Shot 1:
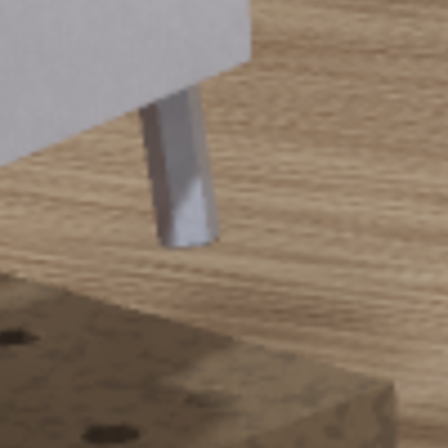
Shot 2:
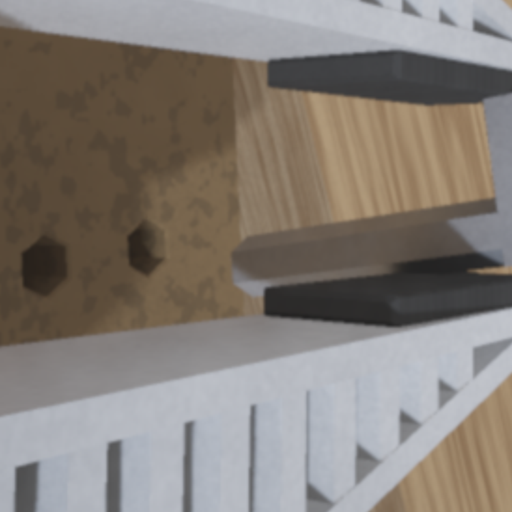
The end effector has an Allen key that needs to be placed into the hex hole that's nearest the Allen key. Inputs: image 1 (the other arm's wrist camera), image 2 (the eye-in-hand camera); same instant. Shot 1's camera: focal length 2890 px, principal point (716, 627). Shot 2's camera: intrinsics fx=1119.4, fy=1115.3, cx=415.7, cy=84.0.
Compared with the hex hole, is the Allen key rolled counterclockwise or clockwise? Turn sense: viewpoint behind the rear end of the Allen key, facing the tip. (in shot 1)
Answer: Clockwise

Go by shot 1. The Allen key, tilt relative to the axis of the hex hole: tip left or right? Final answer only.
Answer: Right

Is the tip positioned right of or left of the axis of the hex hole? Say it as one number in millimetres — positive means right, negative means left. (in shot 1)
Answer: -1

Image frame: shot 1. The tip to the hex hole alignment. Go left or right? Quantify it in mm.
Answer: Right, 1 mm

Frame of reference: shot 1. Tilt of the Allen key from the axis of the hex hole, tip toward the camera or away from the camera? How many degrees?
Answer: Toward, 7°

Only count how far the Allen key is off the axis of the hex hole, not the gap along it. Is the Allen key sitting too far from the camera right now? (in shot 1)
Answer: No

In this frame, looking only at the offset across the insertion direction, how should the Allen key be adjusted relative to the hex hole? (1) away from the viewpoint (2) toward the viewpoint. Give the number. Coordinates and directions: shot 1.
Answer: 1
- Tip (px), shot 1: (190, 244)
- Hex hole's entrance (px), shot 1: (212, 396)
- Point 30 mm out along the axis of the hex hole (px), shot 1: (197, 126)
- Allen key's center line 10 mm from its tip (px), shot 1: (176, 149)
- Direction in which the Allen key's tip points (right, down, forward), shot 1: [0.09, 0.94, 0.32]
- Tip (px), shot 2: (247, 266)
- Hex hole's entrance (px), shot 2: (149, 247)
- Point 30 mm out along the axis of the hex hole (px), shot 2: (351, 257)
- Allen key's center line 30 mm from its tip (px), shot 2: (486, 233)
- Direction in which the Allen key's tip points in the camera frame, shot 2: [-0.83, 0.19, 0.53]
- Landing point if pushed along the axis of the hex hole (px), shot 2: (130, 260)
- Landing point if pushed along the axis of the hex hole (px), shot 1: (199, 405)

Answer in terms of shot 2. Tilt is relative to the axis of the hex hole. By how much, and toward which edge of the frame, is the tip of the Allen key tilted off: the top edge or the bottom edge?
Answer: 8° toward the bottom edge

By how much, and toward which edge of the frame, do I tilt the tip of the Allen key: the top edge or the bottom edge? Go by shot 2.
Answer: 8° toward the top edge
